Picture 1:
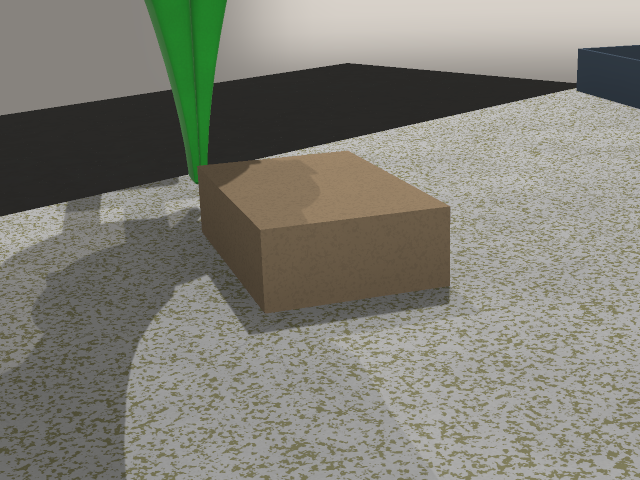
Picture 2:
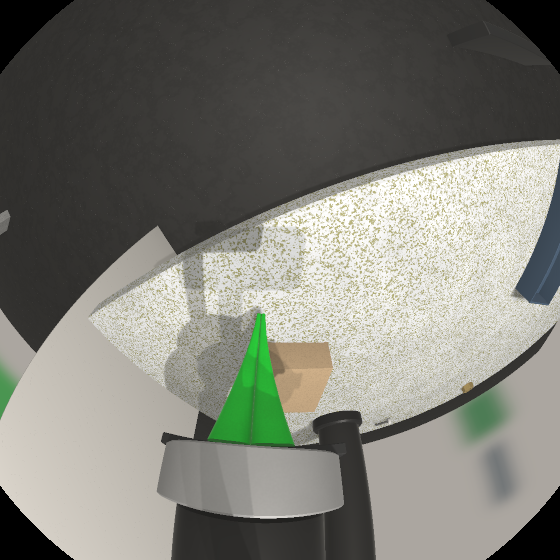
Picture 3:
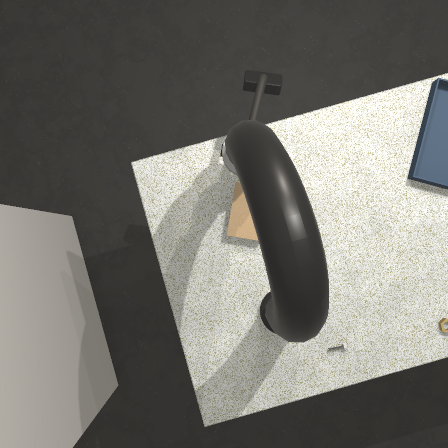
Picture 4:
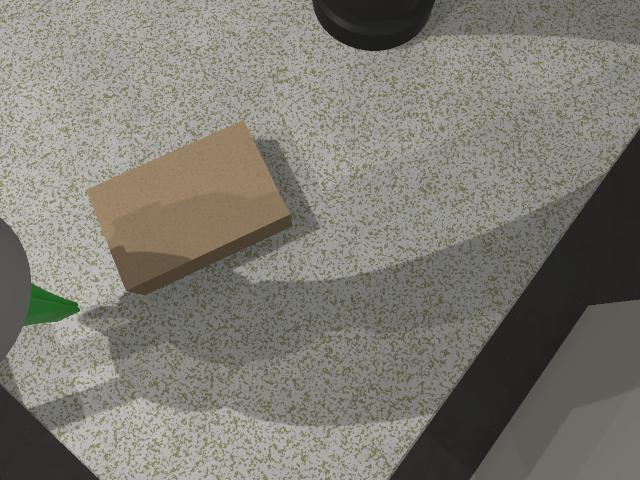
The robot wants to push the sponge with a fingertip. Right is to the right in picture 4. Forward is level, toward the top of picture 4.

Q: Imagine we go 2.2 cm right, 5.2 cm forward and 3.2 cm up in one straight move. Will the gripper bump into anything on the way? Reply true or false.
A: false
